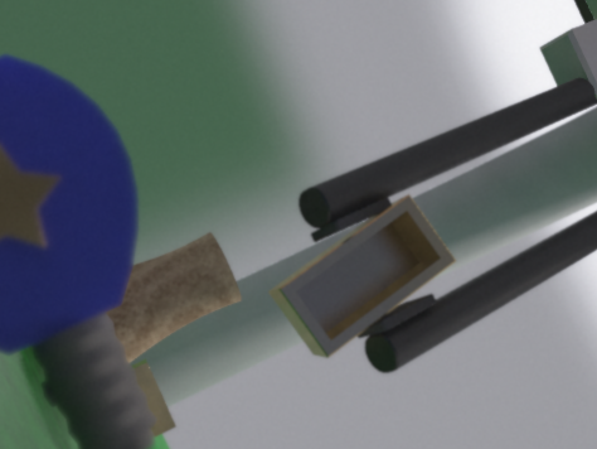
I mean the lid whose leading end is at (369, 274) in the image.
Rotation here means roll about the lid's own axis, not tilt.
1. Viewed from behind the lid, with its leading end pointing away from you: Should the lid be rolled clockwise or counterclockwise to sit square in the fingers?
Counterclockwise

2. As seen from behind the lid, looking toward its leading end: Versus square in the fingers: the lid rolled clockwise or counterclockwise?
Clockwise

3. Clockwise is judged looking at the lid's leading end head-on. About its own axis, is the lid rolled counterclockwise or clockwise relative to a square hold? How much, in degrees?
Counterclockwise, 11.0°
